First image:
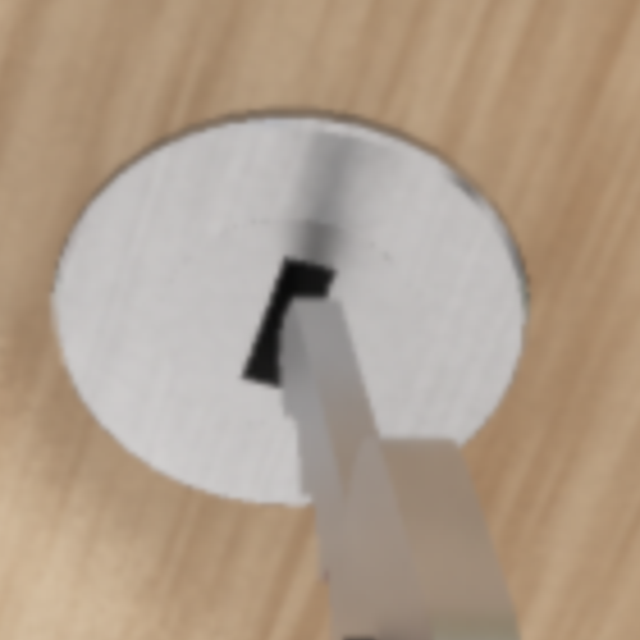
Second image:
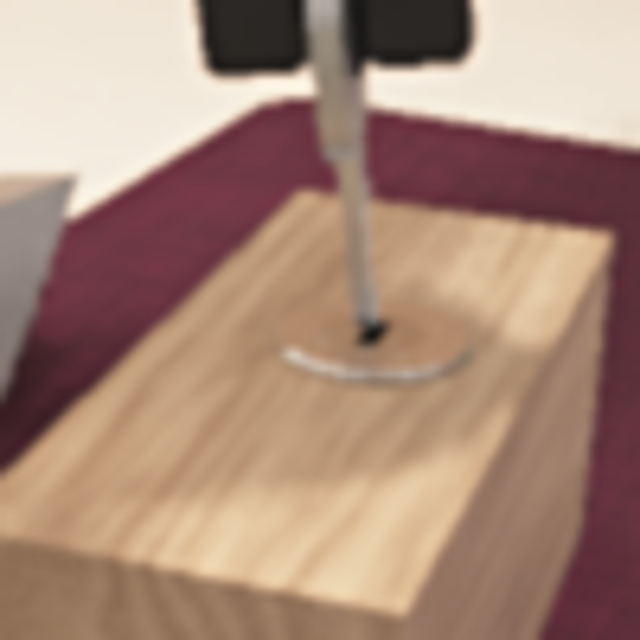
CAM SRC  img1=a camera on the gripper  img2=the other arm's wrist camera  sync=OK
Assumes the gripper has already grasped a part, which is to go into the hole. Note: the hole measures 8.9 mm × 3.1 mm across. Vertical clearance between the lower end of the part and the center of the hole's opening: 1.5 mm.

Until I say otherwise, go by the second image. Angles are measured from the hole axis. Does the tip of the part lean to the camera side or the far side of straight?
It leans to the far side, by 6.2°.
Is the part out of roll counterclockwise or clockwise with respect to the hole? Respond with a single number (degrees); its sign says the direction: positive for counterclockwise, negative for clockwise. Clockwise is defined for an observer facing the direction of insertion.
11.8
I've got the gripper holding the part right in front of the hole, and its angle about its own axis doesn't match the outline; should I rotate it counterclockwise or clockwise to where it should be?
Rotate it 11.8° clockwise.
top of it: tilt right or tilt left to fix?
right
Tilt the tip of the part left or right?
Left
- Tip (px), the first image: (304,339)
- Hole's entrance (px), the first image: (287,324)
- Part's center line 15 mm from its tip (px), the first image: (340,481)
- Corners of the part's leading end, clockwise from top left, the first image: (283,320), (328,320), (325,359), (279,359)
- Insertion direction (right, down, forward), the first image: [0.14, -0.58, 0.80]
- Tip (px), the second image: (366,322)
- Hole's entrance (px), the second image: (373,333)
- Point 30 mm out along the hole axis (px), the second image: (385,112)
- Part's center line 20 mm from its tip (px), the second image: (353,184)
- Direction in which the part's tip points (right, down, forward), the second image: [0.10, 0.84, 0.53]
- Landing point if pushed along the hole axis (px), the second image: (366,333)
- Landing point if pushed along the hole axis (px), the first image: (304,324)
